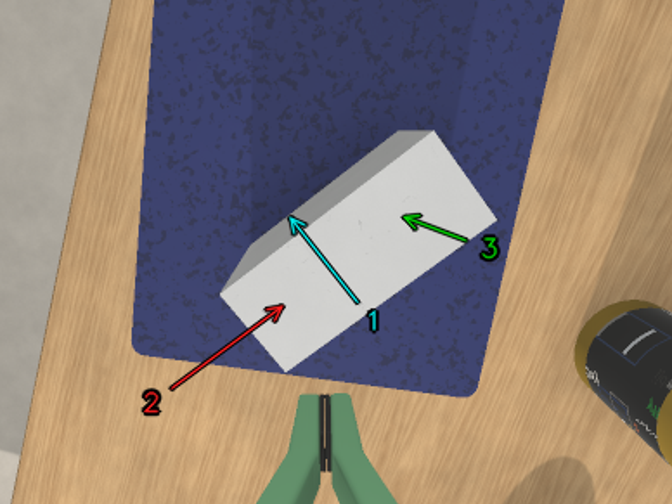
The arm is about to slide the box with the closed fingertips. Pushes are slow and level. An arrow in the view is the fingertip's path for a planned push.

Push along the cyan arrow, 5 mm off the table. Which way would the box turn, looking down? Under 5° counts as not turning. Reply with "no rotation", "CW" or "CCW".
CW

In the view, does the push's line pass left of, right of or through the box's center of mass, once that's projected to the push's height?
Left of it

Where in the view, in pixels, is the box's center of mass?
[349, 234]

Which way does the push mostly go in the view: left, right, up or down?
up

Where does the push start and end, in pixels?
From [357, 302] to [291, 218]
